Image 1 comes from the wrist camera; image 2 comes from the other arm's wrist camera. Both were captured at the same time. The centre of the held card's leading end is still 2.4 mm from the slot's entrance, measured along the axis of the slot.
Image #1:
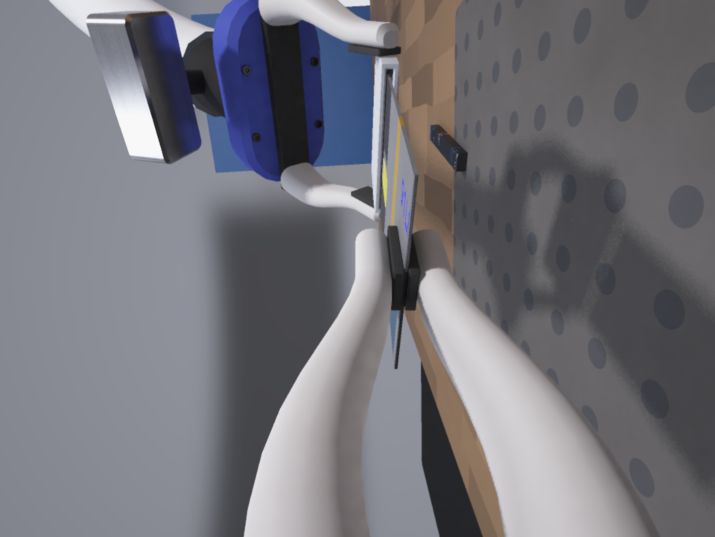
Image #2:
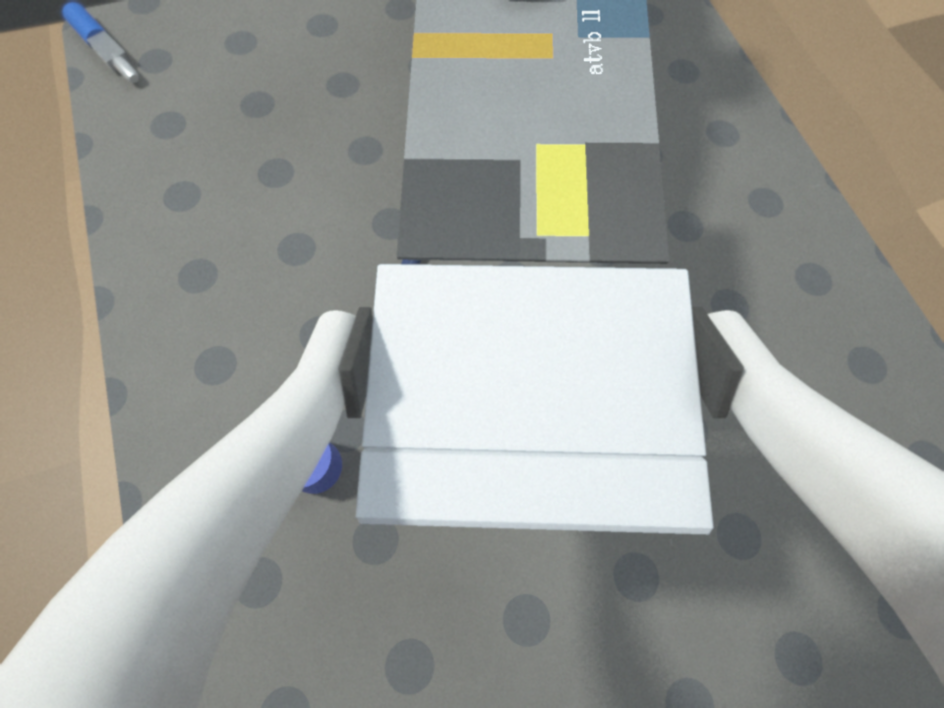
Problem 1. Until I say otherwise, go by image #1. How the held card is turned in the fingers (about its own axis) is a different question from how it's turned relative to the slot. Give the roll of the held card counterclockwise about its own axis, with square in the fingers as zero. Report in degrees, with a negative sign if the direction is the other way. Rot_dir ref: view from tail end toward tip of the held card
0

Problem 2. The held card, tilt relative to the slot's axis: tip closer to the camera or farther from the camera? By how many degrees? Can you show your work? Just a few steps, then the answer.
Tip at (384, 149)
50 mm back along its center line: (393, 210)
If it were straight, that would be at (393, 210)
The difference has a component of 0.1 px closer to the camera
At about 3.02 px/mm, that's 0.1 / 3.02 = 0.0 mm
Its tail end leans asin(0.0 / 50) = 0° that way
=> 0°
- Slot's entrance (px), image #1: (385, 146)
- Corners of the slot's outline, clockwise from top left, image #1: (386, 69), (393, 69), (385, 209), (379, 208)
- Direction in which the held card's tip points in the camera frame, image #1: [0.00, -0.60, 0.80]
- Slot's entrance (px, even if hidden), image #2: (530, 273)
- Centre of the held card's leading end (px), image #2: (531, 261)
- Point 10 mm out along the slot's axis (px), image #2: (530, 229)
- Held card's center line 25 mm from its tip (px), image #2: (531, 155)
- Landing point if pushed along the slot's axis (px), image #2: (531, 272)
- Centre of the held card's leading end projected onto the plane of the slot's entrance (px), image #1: (384, 146)
